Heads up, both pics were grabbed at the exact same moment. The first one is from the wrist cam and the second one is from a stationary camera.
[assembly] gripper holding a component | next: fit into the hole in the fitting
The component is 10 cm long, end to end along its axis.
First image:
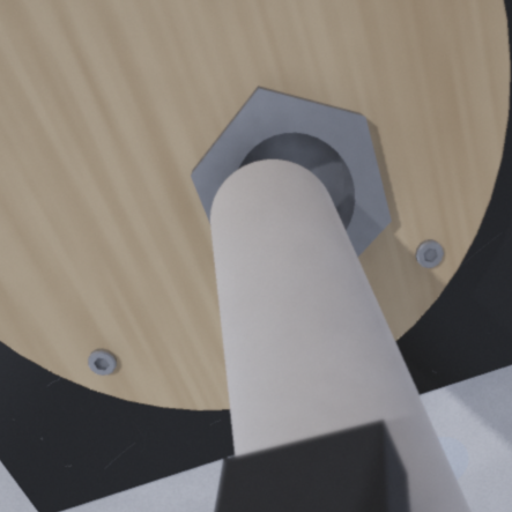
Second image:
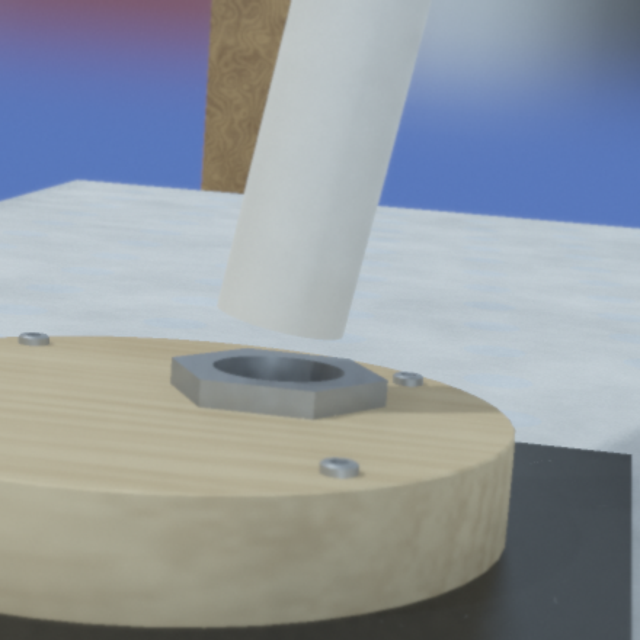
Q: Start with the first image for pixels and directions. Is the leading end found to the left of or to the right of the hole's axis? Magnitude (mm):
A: Left, 4.5 mm

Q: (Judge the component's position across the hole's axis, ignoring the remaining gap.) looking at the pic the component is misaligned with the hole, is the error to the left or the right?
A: to the left

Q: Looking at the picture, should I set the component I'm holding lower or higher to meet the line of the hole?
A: higher

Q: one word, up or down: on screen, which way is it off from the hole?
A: down

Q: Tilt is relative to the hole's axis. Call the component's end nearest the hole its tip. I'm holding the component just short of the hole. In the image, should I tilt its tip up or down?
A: Down

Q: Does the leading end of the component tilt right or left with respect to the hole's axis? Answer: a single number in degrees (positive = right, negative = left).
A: -3

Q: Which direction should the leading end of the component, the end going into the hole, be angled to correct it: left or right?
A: right

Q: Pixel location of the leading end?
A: (273, 223)

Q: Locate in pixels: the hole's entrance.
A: (294, 199)

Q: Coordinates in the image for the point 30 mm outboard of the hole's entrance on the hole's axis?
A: (308, 244)

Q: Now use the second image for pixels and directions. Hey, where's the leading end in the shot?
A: (280, 320)

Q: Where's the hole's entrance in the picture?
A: (279, 368)

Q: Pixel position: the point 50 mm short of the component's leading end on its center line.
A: (354, 28)

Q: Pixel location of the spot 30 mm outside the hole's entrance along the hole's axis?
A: (291, 195)

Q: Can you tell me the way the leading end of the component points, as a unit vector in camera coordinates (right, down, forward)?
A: [-0.26, 0.95, 0.19]

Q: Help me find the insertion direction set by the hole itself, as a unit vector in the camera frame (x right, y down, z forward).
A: [-0.08, 0.98, 0.19]

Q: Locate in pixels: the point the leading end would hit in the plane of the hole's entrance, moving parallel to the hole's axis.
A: (276, 373)

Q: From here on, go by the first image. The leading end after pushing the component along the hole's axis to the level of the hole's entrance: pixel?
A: (271, 210)

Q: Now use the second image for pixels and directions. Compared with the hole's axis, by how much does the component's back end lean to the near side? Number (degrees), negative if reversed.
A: 1

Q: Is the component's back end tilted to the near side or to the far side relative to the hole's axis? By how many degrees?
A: Near side, 1 degree

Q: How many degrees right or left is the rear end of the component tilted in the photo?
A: 10° right.

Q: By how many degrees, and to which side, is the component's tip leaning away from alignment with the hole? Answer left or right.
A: 10 degrees, left
